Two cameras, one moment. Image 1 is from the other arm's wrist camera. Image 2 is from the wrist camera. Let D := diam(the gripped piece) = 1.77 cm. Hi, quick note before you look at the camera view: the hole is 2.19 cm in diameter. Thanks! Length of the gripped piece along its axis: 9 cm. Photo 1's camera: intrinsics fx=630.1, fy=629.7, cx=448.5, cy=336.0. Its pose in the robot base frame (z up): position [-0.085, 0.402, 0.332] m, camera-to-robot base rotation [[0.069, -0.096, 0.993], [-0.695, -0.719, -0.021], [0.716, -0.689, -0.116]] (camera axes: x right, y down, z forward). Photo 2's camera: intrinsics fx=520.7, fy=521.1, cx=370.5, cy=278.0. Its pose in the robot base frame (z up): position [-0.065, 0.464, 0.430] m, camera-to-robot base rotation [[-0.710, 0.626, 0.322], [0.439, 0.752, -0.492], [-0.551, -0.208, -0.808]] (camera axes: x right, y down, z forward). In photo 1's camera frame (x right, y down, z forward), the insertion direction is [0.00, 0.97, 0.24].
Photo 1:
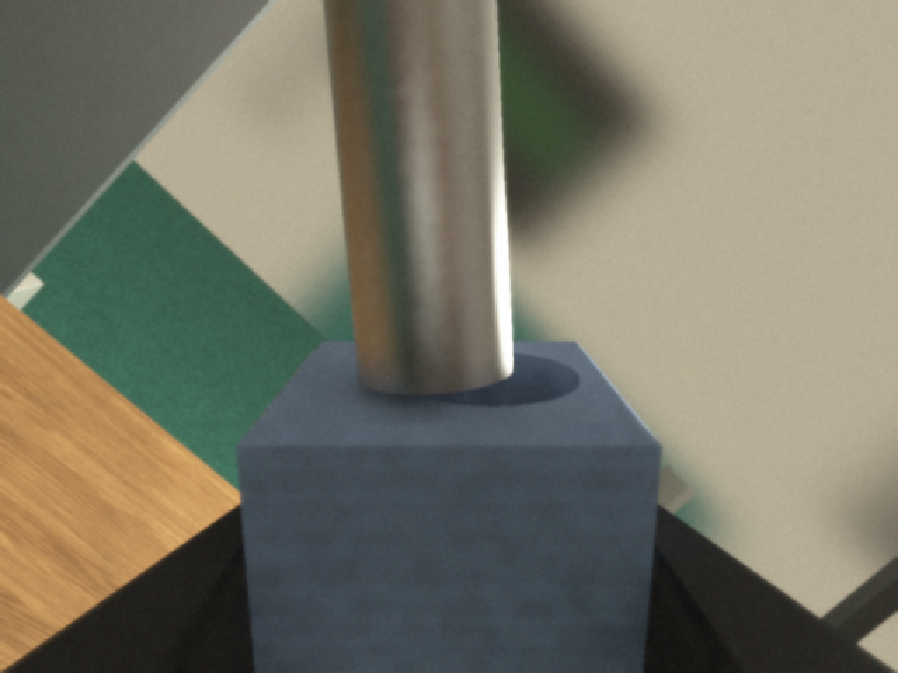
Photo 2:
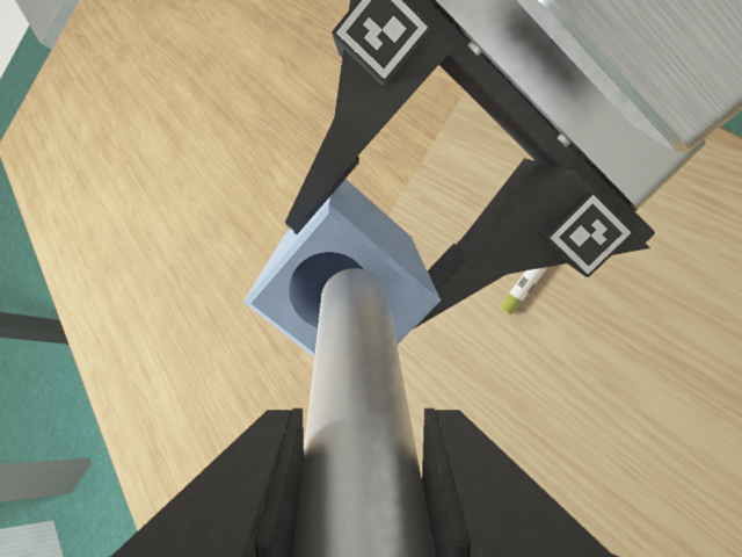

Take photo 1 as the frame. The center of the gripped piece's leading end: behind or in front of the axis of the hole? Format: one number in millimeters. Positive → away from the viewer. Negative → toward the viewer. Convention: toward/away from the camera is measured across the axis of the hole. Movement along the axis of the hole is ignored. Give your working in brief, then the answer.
Photo 1: tip at (435, 372), hole at (487, 375)
Photo 2: tip at (354, 299), hole at (329, 291)
Let g be the gap along the axis, d the offset away from photo 1's camera, and s the offset to the right in photo 1
s ≈ -6.2 mm
In photo 1 it looks 0.2 mm out along the axis: 0.96 g + 0.29 d + 0.01 s = 0.2
In photo 2 it looks 1.1 mm out along the axis: 0.32 g + 0.79 d - 0.52 s = 1.1
Solving: g = 1.2 mm, d = -3.2 mm
=> -3.2

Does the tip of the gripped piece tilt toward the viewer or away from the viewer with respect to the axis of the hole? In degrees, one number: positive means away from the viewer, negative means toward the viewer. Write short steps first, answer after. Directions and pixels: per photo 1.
If it were straight, the gripped piece would be seen about 73° from end-on
It's seen about 76° from end-on
Its rear end leans 76 - 73 = 3° away from the viewer, so its tip points toward the viewer
=> -3

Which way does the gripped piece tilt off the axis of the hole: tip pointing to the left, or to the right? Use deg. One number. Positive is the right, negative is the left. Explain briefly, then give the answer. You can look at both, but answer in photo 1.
Tip at (435, 372)
30 mm back along its center line: (416, 97)
If it were straight, that would be at (433, 95)
The difference has a component of 18.0 px to the left
At about 9.54 px/mm, that's 18.0 / 9.54 = 1.9 mm
Its rear end leans asin(1.9 / 30) = 4° that way, so its tip points to the right
=> 4
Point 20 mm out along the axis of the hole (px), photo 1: (490, 205)
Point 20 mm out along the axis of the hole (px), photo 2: (325, 319)
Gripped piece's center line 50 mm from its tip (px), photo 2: (358, 413)
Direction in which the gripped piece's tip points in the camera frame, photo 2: [-0.04, -0.36, 0.93]
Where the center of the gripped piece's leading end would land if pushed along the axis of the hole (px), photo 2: (354, 298)
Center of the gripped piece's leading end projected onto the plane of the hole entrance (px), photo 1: (435, 382)

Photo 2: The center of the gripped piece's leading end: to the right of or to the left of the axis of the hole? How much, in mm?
Right, 6.8 mm

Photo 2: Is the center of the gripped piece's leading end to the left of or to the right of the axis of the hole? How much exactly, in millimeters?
Right, 6.8 mm
